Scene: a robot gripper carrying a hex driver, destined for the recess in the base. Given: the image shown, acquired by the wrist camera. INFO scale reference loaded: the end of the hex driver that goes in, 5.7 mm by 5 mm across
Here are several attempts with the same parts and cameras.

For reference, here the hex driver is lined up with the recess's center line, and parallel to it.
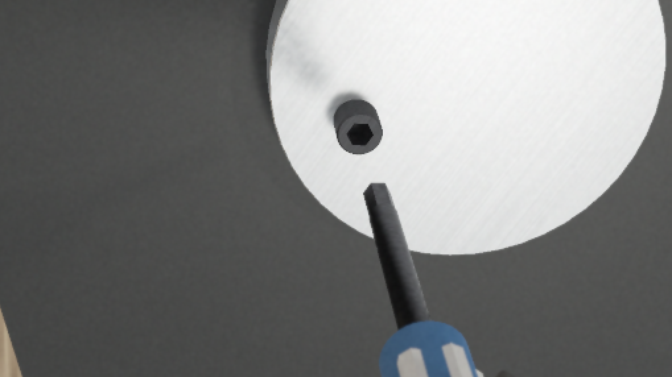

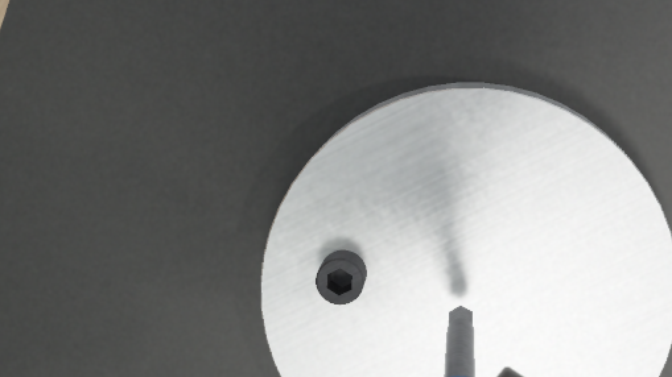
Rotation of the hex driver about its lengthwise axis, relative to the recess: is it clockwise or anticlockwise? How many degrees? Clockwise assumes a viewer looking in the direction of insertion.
5 deg anticlockwise
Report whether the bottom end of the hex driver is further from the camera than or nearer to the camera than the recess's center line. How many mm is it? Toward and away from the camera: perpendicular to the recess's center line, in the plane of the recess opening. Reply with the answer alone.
1.6 mm further
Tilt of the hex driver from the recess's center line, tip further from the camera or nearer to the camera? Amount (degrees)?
0 deg
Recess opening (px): [339, 282]
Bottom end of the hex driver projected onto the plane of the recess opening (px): [460, 314]
